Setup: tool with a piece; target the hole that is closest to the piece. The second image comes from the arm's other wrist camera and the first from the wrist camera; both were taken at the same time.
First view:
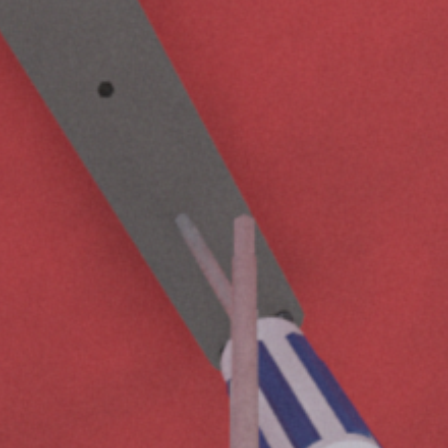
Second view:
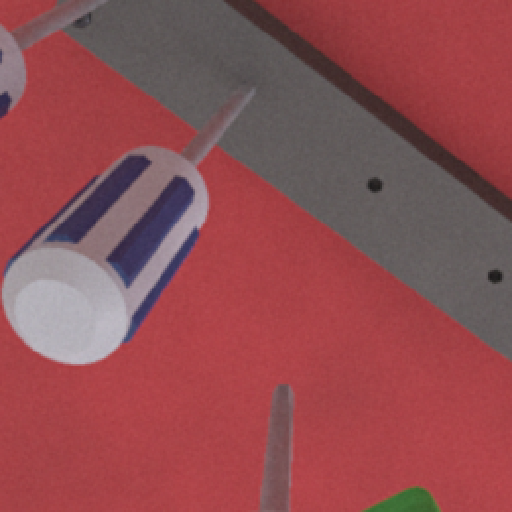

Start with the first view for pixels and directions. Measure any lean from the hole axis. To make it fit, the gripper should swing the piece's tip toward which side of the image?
Left
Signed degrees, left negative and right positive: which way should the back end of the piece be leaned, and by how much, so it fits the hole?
+16°
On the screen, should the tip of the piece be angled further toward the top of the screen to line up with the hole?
No
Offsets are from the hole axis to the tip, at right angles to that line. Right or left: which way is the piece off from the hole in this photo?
It's off to the right.
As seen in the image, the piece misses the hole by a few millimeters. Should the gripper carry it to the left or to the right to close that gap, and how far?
To the left, 7.1 mm
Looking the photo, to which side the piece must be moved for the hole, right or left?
Left
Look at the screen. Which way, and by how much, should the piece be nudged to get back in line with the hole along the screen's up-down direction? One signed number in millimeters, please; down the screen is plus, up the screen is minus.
+3.2 mm
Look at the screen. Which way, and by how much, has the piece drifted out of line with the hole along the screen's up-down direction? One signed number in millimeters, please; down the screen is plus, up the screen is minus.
-3.2 mm
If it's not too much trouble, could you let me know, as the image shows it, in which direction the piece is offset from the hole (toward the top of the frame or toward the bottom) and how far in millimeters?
Toward the top of the frame, 3.2 mm
